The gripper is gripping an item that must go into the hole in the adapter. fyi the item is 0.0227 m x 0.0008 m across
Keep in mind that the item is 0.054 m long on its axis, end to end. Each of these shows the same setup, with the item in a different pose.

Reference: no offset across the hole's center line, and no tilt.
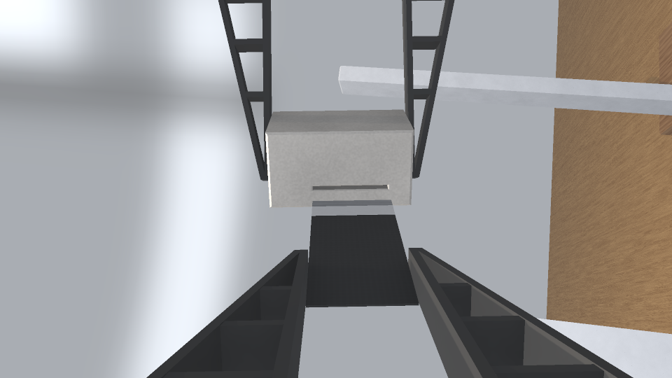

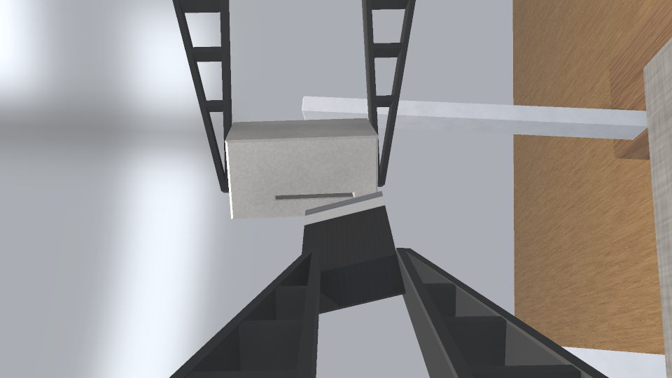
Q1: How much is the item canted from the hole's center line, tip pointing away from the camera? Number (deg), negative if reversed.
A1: -2
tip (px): (343, 201)
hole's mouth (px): (314, 196)
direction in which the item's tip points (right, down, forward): [-0.01, -0.37, 0.93]

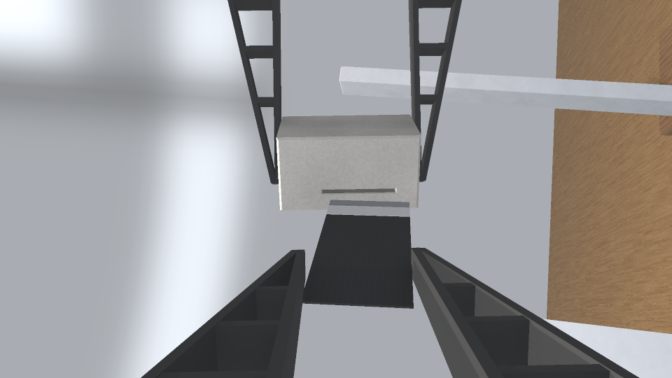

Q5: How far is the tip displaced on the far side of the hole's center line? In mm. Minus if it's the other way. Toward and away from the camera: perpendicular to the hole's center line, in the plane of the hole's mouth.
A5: -2.1

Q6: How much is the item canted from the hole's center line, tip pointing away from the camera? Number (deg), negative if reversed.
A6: 1
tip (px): (369, 202)
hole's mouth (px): (358, 191)
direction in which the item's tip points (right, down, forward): [0.10, -0.36, 0.93]

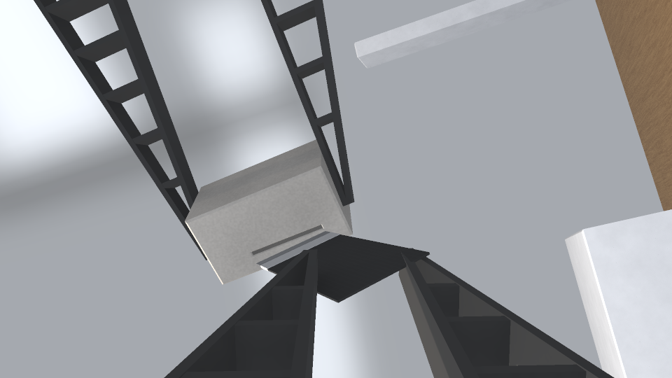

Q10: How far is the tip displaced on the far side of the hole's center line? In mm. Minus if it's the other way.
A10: -2.3

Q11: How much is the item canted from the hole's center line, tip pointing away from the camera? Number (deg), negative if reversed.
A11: 25
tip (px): (292, 248)
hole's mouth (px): (286, 240)
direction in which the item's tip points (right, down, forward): [-0.42, -0.01, 0.91]

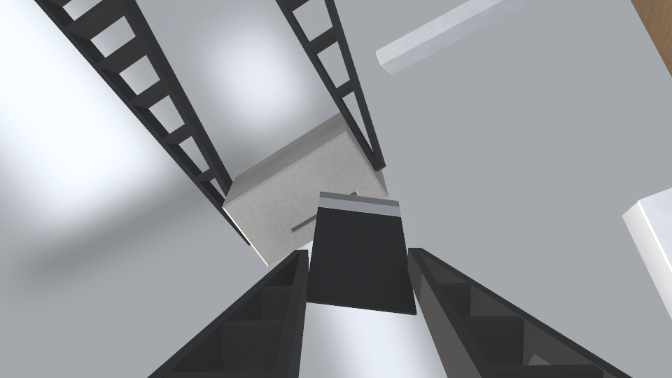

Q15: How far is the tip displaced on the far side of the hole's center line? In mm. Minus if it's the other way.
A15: -6.6

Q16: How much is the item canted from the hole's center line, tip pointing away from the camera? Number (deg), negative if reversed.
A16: -2
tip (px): (359, 197)
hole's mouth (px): (324, 212)
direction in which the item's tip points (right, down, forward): [0.03, -0.40, 0.92]

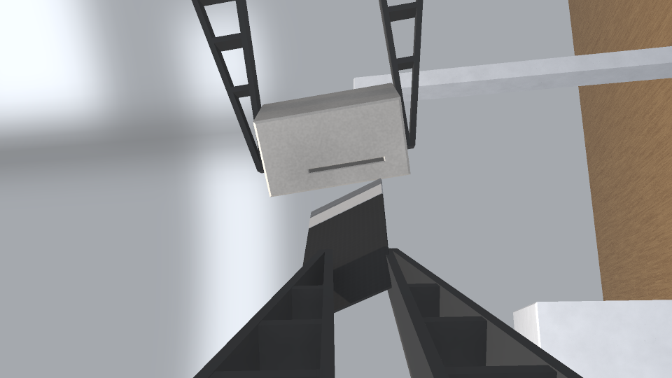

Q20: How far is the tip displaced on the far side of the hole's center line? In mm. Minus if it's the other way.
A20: 5.6

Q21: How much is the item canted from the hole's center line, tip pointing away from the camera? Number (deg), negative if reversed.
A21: -4
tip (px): (345, 196)
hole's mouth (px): (346, 165)
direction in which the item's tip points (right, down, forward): [0.03, -0.41, 0.91]

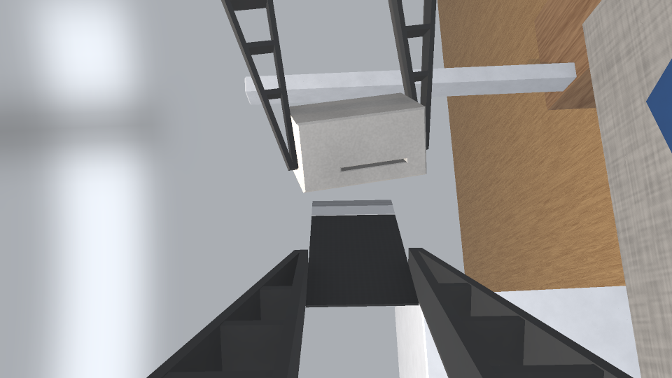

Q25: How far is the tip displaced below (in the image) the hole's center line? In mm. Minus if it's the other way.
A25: 0.8

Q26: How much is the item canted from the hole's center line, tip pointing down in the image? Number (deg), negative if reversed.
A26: -1
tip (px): (351, 201)
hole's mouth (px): (374, 165)
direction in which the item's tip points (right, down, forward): [-0.01, -0.37, 0.93]

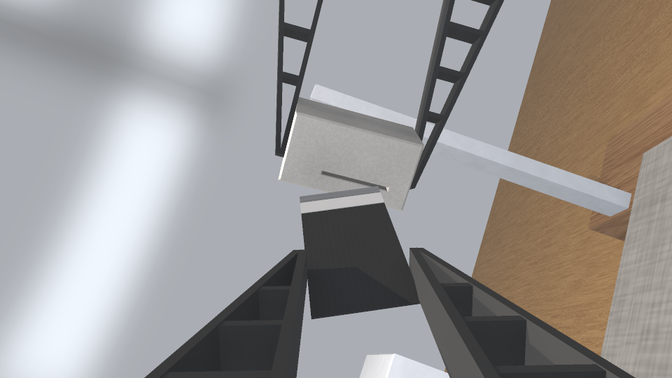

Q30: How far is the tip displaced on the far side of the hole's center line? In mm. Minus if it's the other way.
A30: -7.0

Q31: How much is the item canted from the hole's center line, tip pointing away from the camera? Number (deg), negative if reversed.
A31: -7
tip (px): (339, 192)
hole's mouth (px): (355, 181)
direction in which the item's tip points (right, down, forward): [-0.10, -0.44, 0.89]
